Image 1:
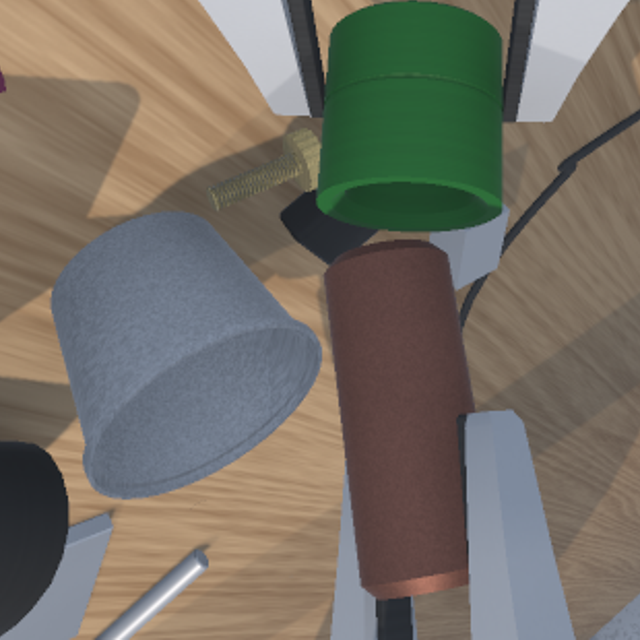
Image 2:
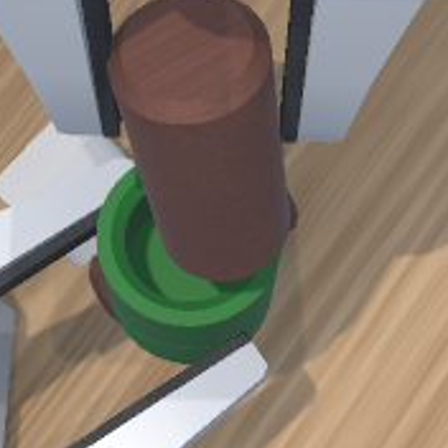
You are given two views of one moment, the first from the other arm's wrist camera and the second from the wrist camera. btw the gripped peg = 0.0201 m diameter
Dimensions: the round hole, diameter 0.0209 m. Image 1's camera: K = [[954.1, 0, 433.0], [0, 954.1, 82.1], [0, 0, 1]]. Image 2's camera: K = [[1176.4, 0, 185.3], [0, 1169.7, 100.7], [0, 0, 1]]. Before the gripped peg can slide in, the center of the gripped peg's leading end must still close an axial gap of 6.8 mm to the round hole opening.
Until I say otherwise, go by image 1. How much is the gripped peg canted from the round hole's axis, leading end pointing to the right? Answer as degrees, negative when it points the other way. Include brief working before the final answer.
Leading end at (384, 254)
30 mm back along its center line: (413, 452)
If it were straight, that would be at (374, 455)
The difference has a component of 39.0 px to the right
At about 6.79 px/mm, that's 39.0 / 6.79 = 5.7 mm
Its rear end leans asin(5.7 / 30) = 11° that way, so its leading end points to the left
So: -11

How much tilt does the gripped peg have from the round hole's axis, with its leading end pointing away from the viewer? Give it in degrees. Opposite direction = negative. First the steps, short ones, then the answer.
If it were straight, the gripped peg would be seen about 76° from end-on
It's seen about 75° from end-on
Its rear end leans 76 - 75 = 1° toward the viewer, so its leading end points away from the viewer
So: 1

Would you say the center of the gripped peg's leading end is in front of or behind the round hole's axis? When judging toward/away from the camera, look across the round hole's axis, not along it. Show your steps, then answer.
Image 1: leading end at (384, 254), round hole at (409, 207)
Image 2: leading end at (225, 227), round hole at (189, 234)
Let g be the gap along the axis, d the offset away from image 1's camera, and s the offset to the right in image 1
s ≈ -3.7 mm
In image 1 it looks 7.8 mm out along the axis: 0.96 g + 0.29 d = 7.8
In image 2 it looks 5.6 mm across the axis (right is positive): 0.89 d - 0.46 s = 5.6
Solving: g = 6.8 mm, d = 4.4 mm
So: behind

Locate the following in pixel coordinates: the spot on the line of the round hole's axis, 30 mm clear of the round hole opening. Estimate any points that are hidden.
(402, 404)

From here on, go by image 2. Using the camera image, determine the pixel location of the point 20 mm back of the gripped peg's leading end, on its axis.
(211, 161)

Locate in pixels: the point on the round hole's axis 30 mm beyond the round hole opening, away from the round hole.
(186, 167)

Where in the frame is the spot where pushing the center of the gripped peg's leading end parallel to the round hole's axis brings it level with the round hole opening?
(224, 240)

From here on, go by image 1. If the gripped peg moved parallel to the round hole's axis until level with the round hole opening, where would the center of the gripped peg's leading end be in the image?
(386, 213)
